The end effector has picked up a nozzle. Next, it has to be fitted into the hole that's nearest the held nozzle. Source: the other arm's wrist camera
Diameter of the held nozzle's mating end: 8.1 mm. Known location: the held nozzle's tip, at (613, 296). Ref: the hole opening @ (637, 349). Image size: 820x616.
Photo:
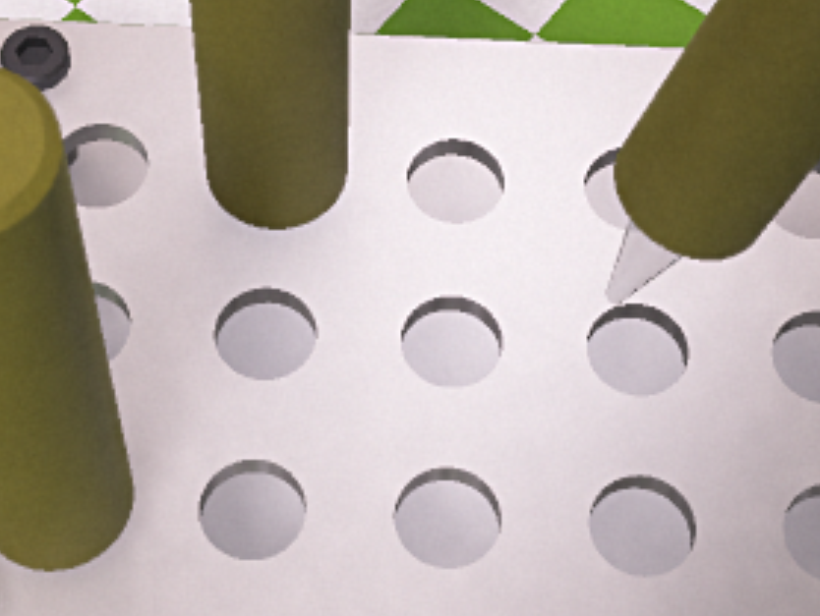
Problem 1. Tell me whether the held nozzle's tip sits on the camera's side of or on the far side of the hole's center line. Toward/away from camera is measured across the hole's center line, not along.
Far side

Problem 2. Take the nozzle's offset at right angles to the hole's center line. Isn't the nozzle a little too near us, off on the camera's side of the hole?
No

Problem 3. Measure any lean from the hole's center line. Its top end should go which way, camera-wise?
Toward the camera.

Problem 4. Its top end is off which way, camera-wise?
Away from the camera.

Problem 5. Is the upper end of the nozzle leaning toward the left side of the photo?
No

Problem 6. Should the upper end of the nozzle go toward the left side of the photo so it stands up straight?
Yes

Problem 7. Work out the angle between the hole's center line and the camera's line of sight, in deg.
27°

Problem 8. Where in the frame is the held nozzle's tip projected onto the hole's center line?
(647, 314)

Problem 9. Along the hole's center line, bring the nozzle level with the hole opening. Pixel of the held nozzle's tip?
(604, 332)
